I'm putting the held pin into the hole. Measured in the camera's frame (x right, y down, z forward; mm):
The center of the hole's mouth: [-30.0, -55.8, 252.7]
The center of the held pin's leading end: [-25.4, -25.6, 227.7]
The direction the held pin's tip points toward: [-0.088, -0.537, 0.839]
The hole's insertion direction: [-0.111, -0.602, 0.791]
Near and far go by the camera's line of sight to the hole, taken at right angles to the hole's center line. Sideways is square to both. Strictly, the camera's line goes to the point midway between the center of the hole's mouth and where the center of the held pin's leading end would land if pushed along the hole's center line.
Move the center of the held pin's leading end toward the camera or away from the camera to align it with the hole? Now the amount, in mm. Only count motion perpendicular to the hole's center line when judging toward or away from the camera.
toward, 8.9 mm
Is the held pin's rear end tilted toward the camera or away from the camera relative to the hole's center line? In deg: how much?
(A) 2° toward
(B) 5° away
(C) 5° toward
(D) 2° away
C
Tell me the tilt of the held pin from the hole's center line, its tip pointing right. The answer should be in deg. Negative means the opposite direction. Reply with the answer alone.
1
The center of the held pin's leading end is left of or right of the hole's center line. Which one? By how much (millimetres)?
right, 0.6 mm
